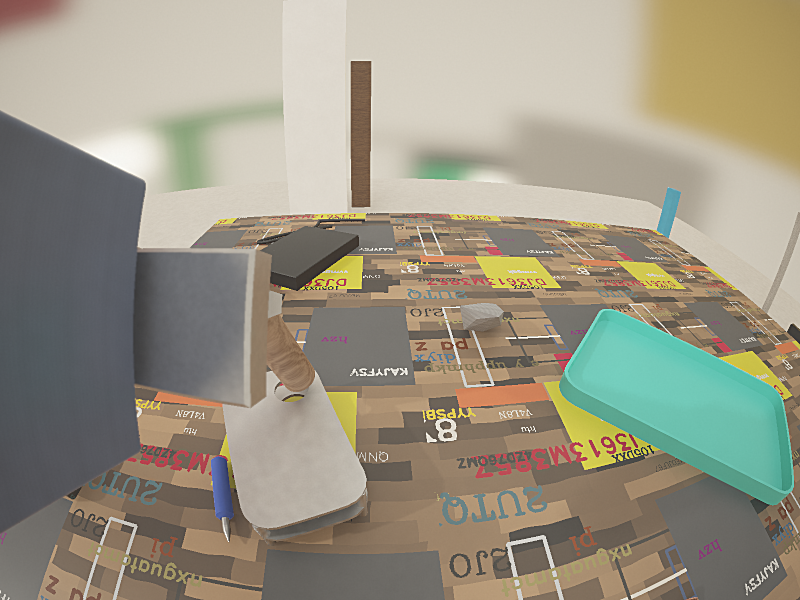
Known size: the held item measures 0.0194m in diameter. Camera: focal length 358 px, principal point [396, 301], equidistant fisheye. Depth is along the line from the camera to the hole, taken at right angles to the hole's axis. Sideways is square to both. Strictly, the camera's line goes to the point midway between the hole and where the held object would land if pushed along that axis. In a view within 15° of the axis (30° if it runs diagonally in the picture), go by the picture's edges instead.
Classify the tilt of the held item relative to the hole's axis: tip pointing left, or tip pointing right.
Right
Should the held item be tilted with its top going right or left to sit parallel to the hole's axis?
Right
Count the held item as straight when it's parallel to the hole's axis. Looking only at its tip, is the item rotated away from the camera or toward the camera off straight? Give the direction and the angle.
Away from the camera, 12°
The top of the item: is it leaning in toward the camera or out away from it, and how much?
In toward the camera, 12 degrees
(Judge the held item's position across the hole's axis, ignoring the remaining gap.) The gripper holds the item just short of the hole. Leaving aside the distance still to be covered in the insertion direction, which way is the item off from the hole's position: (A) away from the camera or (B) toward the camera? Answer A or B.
A
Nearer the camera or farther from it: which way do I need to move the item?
Nearer the camera.
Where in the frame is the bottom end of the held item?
[299, 376]
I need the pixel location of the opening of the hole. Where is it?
[291, 389]
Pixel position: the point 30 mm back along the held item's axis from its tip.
[277, 346]
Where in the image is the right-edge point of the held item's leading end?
[314, 370]
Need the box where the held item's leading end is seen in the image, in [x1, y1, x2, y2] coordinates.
[283, 362, 315, 392]
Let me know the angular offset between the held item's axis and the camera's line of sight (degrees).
38°
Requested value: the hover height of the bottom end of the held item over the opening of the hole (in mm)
6.0 mm
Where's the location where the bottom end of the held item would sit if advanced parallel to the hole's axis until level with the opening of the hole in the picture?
[300, 384]
